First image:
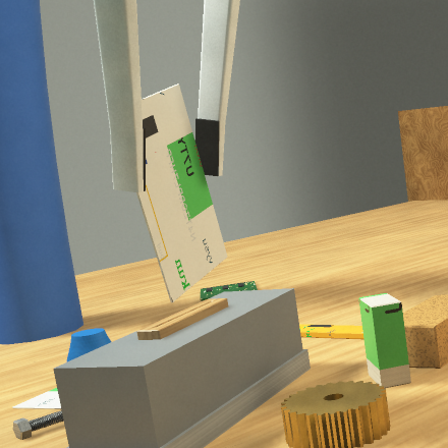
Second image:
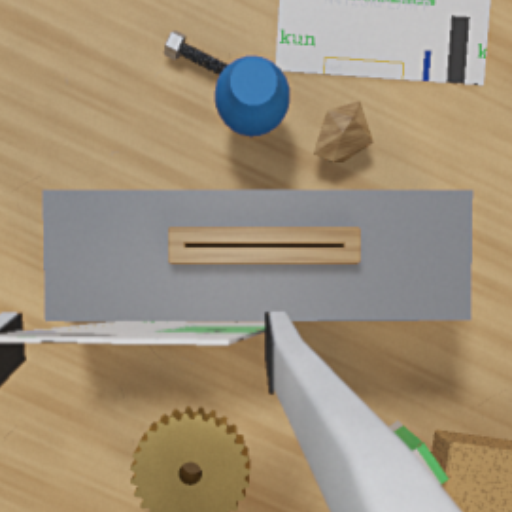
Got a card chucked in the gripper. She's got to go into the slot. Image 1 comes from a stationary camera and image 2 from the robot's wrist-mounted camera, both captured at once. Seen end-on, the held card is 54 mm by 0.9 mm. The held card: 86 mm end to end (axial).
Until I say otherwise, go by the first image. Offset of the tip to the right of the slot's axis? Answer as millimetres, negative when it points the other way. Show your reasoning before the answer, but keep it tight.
Tip at (200,278), slot at (184,313)
Gap along the axis ≈ 20.9 mm
Pushed straight in, it lands at (208,322)
Its miss has a component of 21.5 px right
Scale that way ≈ 2.12 px/mm
Offset = 21.5 / 2.12 = 10.1 mm
Answer: 10.1

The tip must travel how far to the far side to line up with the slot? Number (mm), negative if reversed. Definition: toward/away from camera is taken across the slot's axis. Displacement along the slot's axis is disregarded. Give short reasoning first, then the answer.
Tip at (200,278), slot at (184,313)
Gap along the axis ≈ 20.9 mm
Pushed straight in, it lands at (208,322)
Its miss has a component of 12.2 px to the near side
Scale that way ≈ 0.39 px/mm
Offset = 12.2 / 0.39 = 31.3 mm
Answer: 31.3

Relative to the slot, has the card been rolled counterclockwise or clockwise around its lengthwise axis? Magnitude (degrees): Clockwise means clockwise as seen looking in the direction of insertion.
0°

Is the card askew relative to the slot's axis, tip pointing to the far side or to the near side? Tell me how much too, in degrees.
Far side, 9°

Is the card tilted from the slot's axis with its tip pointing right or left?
Right

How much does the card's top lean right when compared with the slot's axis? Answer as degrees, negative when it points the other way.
-7
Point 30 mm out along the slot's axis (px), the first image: (174,254)
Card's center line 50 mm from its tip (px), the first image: (170,176)
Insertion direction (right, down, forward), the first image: [0.11, 0.97, 0.20]
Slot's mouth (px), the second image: (264,245)
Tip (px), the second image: (201,323)
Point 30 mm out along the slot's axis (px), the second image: (268,239)
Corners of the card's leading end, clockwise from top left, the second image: (123,321), (282,322), (282,325), (123,324)
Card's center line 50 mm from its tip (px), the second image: (150,331)
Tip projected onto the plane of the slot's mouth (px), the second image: (204,319)

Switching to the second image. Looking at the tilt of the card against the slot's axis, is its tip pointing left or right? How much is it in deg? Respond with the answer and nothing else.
Right, 11°

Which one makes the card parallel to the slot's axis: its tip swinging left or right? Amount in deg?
Left, 11°

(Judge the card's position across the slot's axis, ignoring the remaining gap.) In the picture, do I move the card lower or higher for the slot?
Move it higher in the picture.

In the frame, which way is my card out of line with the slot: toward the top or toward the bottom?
bottom
